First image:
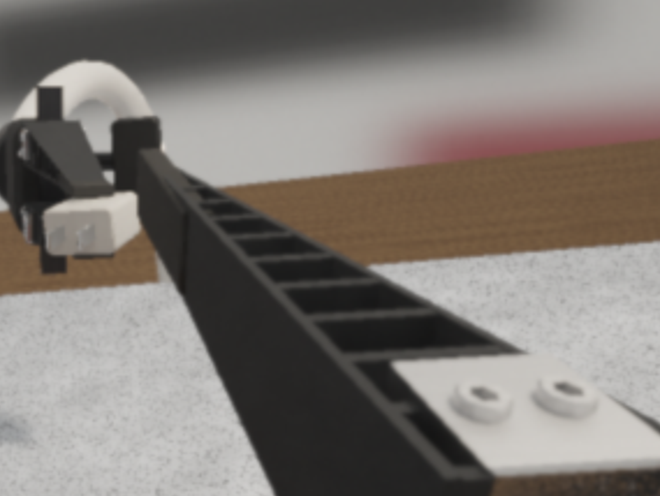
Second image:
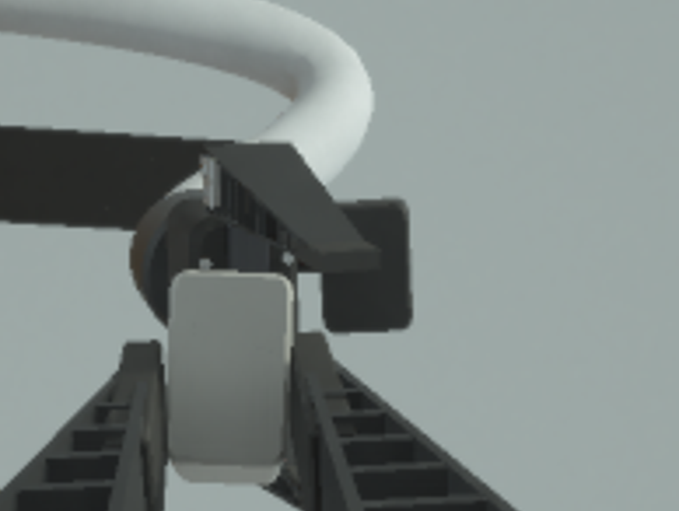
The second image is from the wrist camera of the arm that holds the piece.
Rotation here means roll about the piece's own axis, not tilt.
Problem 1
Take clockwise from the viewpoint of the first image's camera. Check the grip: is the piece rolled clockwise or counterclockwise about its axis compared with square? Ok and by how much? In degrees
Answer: 6° counterclockwise
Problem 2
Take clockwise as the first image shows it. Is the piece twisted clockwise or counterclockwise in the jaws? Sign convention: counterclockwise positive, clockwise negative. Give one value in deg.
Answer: +6
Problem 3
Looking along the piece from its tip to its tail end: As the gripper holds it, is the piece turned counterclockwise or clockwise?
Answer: Counterclockwise
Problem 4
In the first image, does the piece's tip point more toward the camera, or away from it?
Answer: Toward
